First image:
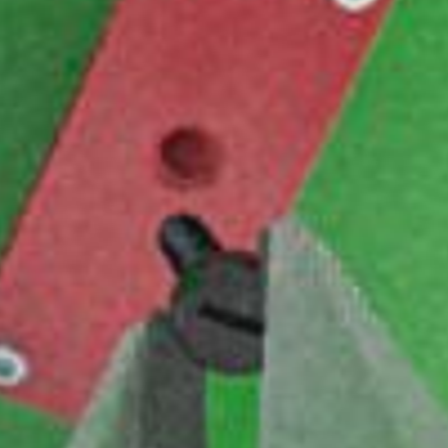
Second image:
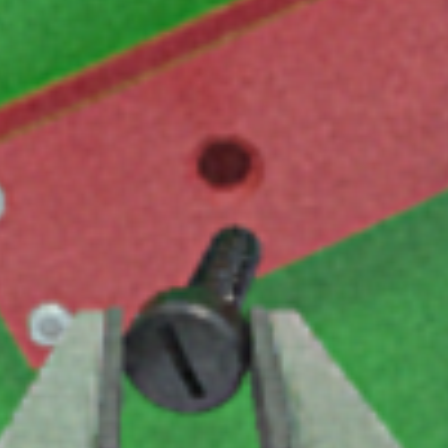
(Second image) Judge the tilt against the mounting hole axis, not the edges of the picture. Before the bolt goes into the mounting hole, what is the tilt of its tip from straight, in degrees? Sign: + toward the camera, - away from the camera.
-3°
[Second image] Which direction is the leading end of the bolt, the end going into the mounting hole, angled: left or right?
right
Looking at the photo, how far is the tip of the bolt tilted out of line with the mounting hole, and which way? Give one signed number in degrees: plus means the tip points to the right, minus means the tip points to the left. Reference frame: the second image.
13°
